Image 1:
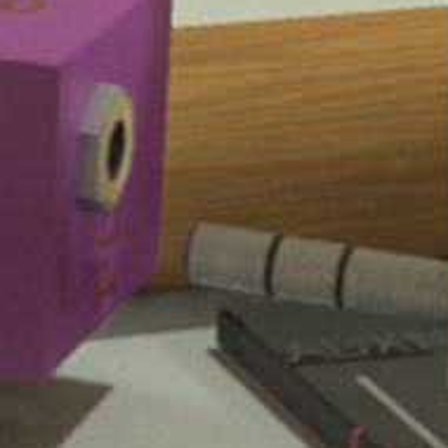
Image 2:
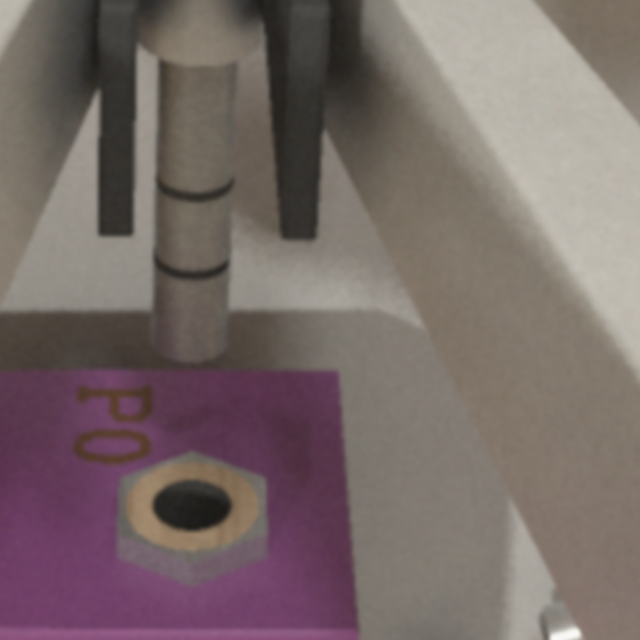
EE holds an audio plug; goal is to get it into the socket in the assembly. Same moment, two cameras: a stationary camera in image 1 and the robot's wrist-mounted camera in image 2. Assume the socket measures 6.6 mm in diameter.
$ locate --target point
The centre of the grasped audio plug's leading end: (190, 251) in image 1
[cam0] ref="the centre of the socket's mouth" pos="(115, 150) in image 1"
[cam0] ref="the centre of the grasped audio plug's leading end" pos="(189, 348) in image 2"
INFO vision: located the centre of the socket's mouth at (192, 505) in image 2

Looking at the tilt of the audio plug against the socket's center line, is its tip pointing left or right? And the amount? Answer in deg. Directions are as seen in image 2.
2.3° left
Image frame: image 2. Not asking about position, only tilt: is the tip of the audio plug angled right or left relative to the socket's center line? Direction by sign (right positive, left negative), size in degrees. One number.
-2.3
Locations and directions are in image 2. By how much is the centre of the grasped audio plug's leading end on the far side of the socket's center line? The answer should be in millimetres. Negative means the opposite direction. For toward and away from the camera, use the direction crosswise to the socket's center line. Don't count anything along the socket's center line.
10
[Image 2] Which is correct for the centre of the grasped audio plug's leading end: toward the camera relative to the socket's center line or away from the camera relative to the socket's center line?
Away
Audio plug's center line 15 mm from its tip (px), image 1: (329, 274)
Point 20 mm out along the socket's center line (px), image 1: (303, 177)
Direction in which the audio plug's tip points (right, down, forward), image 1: [-0.93, -0.16, 0.34]
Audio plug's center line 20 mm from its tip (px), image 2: (195, 143)
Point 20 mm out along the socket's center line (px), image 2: (188, 302)
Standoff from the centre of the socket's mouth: 9 mm
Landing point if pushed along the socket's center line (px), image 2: (190, 430)
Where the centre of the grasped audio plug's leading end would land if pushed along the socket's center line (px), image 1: (111, 239)
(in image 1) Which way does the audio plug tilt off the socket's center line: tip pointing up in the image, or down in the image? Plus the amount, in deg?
0.8° up
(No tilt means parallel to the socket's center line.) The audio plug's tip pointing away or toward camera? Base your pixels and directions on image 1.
away
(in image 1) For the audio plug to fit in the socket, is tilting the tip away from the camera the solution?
No
